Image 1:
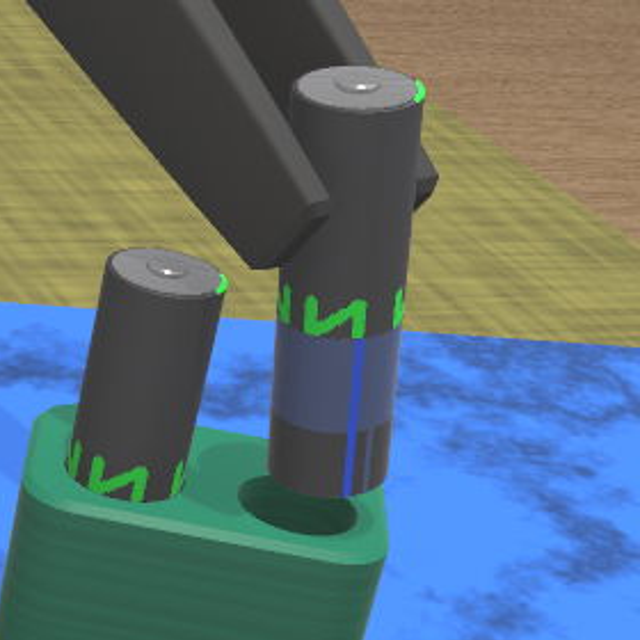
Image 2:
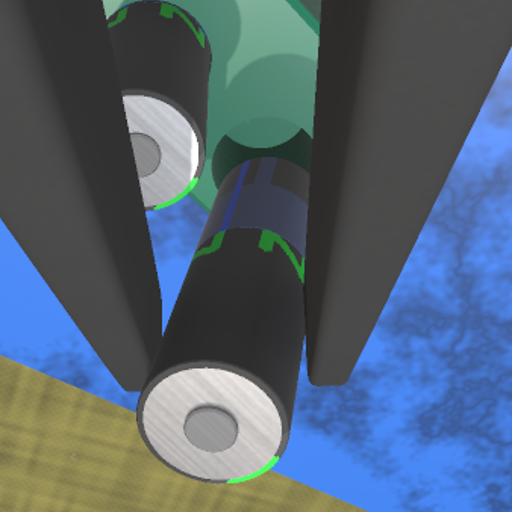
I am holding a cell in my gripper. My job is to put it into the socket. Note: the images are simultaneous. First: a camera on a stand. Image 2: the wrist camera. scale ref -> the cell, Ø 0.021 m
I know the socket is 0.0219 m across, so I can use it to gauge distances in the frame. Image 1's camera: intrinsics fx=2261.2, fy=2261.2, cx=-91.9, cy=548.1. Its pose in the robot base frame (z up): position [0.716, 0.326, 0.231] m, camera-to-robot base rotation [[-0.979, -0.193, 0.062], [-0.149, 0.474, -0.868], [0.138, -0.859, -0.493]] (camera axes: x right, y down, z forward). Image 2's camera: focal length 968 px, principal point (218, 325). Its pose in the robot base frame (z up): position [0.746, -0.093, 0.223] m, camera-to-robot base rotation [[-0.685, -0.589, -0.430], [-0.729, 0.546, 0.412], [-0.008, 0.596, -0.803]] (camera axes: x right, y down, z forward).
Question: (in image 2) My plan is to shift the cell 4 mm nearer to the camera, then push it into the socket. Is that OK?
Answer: Not yet. Swing the cell's tail end 8° to the right and 5° further from the camera, pivoting on its tip. Then make that move, and push it straight in.
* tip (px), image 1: (326, 469)
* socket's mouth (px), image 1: (297, 504)
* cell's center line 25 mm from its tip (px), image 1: (337, 340)
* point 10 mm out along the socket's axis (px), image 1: (310, 455)
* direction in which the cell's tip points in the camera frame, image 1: [0.03, 0.85, 0.52]
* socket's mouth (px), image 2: (265, 167)
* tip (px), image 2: (269, 206)
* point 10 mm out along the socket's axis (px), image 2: (267, 191)
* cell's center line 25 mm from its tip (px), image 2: (253, 267)
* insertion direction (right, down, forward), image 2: [0.01, -0.60, 0.80]
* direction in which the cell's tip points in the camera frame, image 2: [0.16, -0.53, 0.84]
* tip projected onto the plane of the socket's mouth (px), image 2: (268, 184)
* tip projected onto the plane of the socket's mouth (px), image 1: (315, 514)
